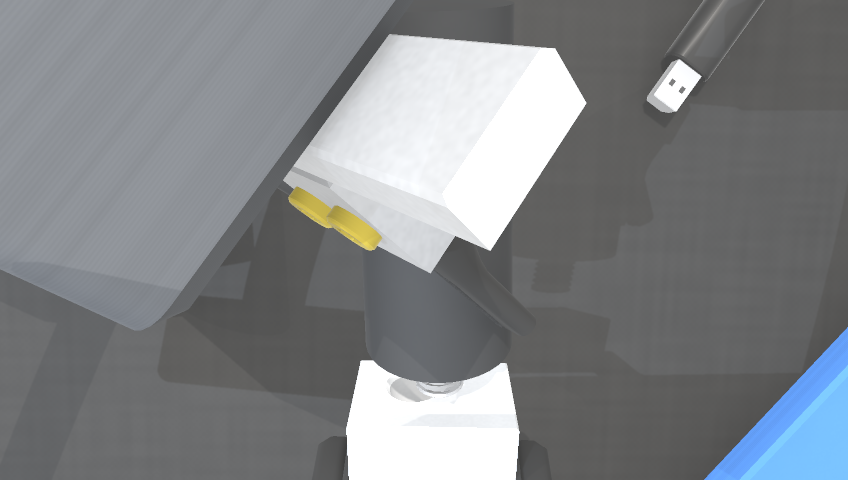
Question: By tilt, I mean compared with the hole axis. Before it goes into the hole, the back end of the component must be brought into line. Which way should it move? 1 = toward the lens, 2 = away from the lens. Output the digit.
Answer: 2
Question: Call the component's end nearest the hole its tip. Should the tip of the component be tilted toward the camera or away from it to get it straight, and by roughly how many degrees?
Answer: Toward the camera, 3.4°
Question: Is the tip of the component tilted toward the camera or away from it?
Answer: away
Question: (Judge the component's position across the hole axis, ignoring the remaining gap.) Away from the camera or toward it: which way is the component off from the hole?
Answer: toward
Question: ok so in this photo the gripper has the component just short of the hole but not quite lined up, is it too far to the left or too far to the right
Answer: too far to the right
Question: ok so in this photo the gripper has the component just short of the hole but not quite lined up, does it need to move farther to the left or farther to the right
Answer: farther to the left
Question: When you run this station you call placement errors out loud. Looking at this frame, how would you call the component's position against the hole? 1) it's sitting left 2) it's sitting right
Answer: 2
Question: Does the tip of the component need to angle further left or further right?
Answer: Further left
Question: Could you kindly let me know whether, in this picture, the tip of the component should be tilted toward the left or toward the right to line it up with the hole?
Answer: The tip should be tilted toward the left.
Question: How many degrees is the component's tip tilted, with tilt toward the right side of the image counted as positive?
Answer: 1.9°
